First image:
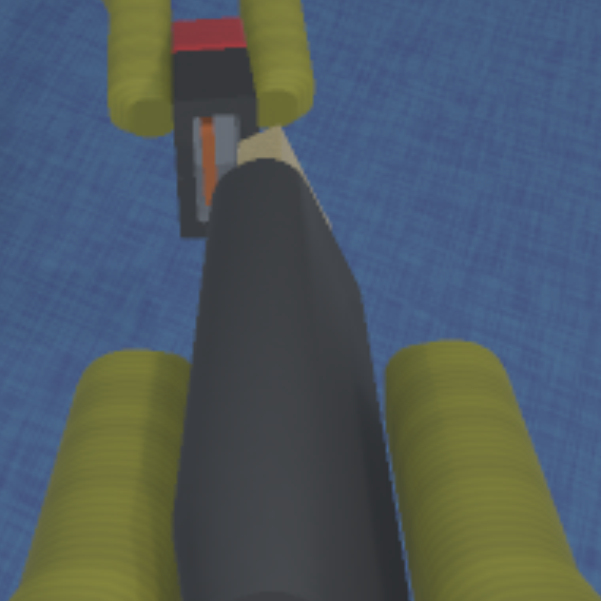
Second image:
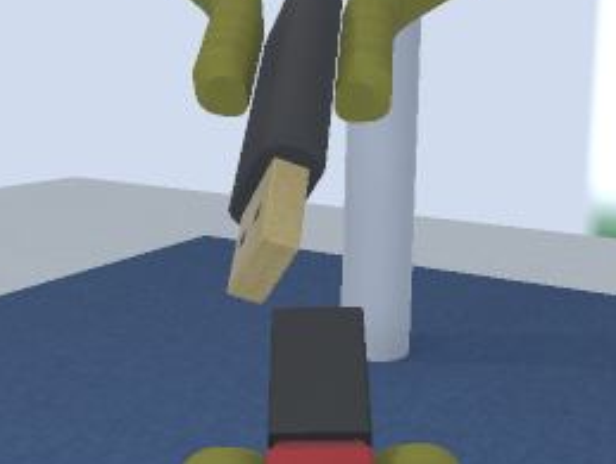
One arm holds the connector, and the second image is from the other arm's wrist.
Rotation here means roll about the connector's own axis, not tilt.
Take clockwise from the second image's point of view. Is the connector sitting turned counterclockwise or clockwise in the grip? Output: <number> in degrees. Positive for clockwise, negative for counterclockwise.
23
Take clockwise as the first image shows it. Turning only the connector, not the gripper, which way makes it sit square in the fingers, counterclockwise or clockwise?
Clockwise
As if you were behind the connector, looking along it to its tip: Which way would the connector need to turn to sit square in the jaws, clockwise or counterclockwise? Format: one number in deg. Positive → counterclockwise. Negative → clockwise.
-23
